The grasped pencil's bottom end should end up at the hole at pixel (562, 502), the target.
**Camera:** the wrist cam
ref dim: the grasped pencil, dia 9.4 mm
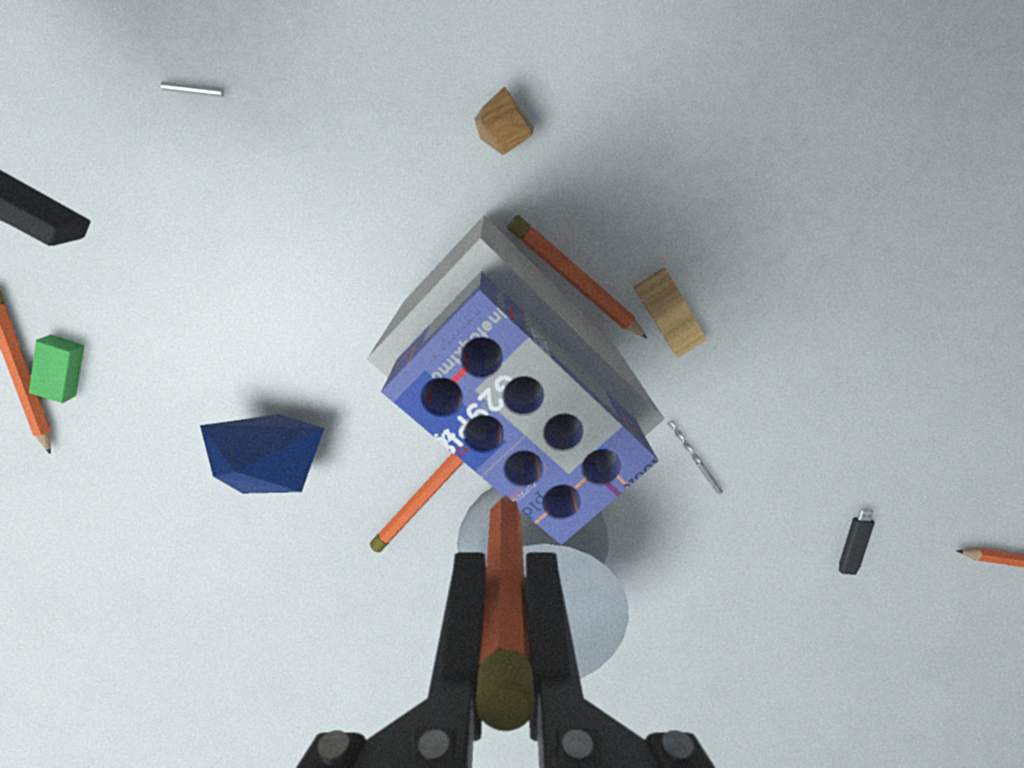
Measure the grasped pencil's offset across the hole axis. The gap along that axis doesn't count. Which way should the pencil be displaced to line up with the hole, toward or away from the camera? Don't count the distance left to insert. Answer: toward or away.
away
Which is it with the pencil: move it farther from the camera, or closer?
Move it farther from the camera, 16 mm.
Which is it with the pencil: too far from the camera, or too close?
Too close to the camera, 16 mm.
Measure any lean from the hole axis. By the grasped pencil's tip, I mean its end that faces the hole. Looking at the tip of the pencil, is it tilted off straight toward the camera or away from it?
Away
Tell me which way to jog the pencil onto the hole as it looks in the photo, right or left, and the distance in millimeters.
Right, 19 millimeters
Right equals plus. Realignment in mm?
19 mm
